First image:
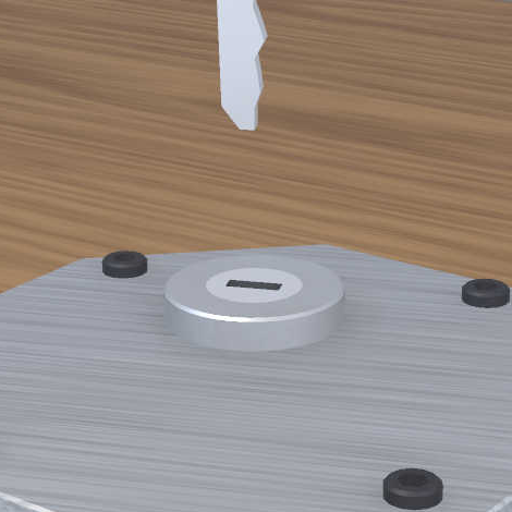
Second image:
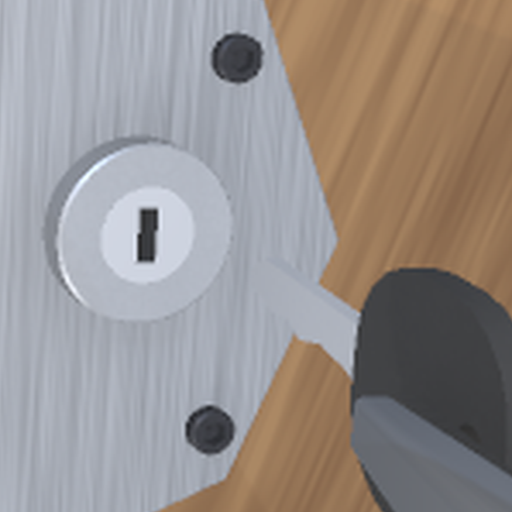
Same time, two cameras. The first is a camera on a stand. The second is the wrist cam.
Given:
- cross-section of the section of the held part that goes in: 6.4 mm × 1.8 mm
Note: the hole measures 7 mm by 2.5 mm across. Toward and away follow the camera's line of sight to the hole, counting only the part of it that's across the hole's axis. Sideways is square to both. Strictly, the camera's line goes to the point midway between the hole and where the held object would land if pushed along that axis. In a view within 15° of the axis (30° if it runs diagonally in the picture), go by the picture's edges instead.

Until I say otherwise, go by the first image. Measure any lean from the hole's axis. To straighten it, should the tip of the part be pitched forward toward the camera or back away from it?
The tip should be pitched forward toward the camera.
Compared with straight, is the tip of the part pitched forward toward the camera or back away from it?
The tip is pitched back away from the camera.
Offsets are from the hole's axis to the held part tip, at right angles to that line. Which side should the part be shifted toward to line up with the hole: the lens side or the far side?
the lens side
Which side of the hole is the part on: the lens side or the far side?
the far side
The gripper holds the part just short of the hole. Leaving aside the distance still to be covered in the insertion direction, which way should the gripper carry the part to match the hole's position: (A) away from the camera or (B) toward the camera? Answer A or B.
B
